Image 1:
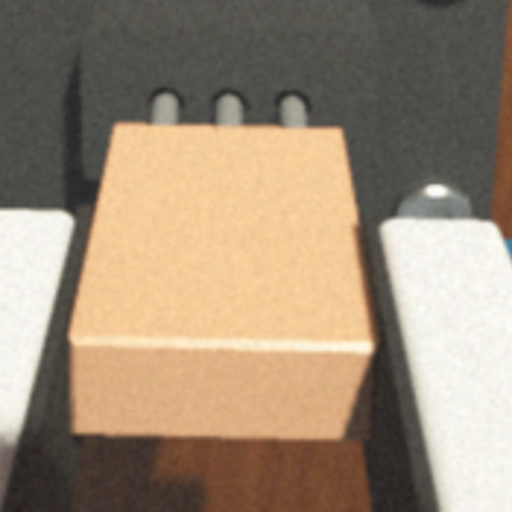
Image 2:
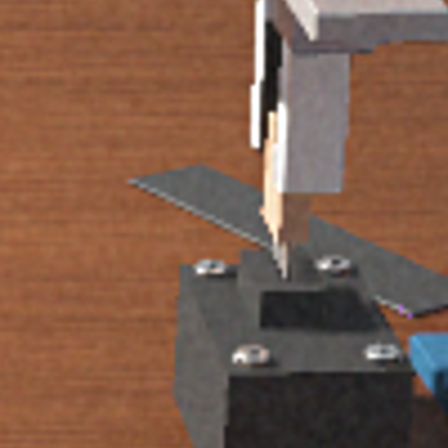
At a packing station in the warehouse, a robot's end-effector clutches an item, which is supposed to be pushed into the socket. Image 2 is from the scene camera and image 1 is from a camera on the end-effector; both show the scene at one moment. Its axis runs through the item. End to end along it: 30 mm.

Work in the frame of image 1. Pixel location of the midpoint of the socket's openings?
[228, 107]

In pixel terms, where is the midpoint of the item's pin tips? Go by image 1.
[228, 106]

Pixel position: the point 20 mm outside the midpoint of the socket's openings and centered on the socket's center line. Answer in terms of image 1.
[225, 269]

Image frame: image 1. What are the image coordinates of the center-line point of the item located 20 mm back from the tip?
[225, 269]

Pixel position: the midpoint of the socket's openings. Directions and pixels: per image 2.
[283, 268]

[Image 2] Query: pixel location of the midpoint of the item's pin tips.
[282, 268]

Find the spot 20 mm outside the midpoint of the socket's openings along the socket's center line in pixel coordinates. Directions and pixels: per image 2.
[289, 173]

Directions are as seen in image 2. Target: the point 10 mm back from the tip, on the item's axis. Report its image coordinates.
[285, 220]

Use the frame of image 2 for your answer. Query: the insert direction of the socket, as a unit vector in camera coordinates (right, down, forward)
[0.00, 0.89, 0.45]

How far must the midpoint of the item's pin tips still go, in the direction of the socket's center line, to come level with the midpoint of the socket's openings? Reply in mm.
0.2 mm

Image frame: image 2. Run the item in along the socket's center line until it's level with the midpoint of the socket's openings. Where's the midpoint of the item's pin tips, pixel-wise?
[282, 268]

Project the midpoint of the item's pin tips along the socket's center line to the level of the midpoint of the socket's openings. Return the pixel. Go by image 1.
[228, 105]

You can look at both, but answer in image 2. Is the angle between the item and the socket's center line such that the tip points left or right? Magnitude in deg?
0°

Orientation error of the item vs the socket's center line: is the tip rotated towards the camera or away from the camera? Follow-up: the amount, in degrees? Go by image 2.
0°
